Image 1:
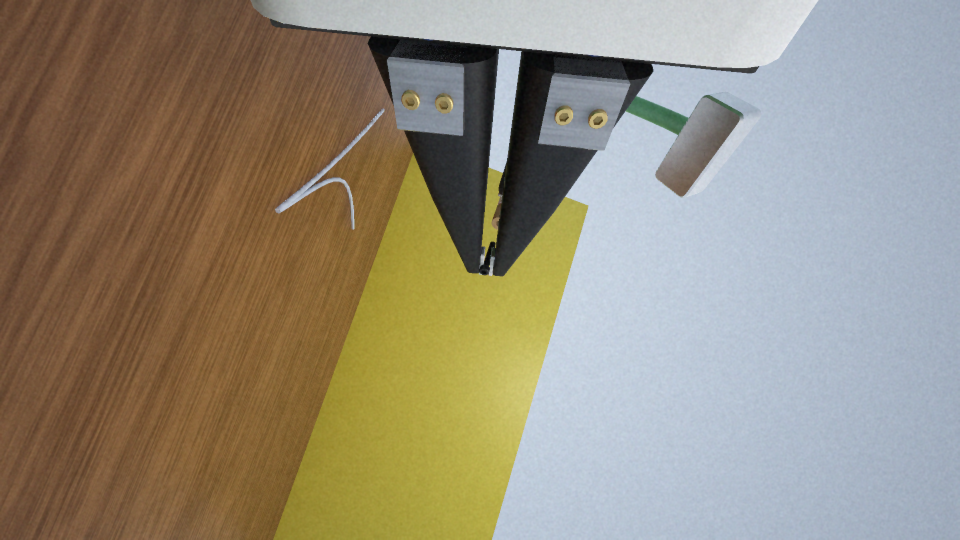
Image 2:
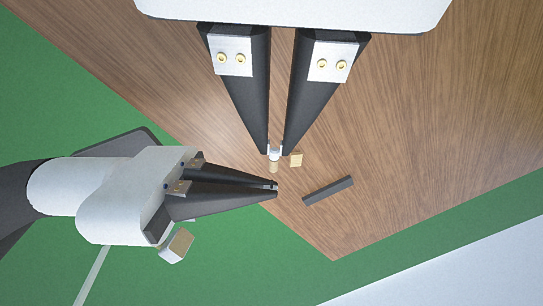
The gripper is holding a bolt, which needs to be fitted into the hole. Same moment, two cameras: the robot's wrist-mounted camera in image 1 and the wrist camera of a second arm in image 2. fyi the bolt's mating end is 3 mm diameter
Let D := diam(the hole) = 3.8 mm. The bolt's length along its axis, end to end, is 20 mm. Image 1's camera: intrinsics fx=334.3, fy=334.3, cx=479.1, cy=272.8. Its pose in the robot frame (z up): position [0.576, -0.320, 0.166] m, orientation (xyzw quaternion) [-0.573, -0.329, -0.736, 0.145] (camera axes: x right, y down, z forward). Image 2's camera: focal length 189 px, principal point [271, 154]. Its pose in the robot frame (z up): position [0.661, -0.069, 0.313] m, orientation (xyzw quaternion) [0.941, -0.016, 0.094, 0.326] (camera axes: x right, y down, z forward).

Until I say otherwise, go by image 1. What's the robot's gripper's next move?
It's lined up and straight, so guide it straight in.
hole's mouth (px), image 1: [499, 223]
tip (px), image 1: [492, 243]
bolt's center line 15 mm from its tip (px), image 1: [486, 264]
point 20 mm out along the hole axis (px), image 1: [491, 249]
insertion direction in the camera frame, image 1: [0.23, -0.72, 0.66]
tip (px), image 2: [272, 180]
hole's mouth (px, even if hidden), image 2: [273, 169]
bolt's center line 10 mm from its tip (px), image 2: [271, 187]
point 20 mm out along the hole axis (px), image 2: [272, 183]
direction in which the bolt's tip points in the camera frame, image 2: [0.04, -0.74, -0.67]
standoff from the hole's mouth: 16.0 mm
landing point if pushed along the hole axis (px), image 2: [272, 169]
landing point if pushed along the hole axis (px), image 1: [499, 223]
